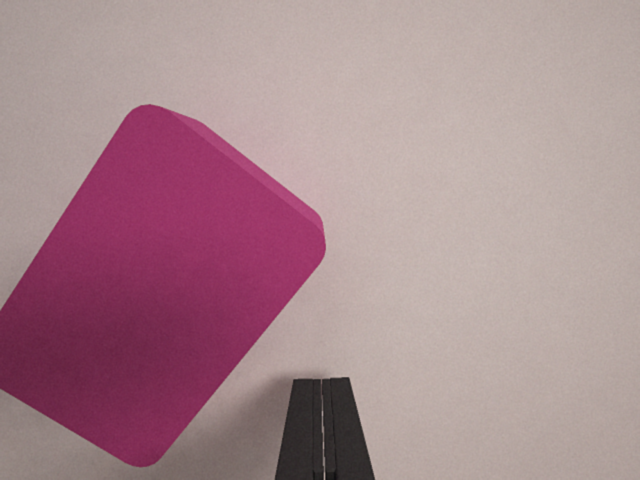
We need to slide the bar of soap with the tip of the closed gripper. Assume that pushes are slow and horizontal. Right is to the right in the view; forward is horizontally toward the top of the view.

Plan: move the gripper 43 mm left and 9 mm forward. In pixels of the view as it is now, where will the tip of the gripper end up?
(182, 369)

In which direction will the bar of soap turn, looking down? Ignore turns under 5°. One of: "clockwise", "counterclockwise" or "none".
clockwise

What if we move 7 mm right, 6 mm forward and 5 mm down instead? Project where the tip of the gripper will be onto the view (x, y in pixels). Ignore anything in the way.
(342, 369)

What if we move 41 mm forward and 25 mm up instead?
(324, 301)
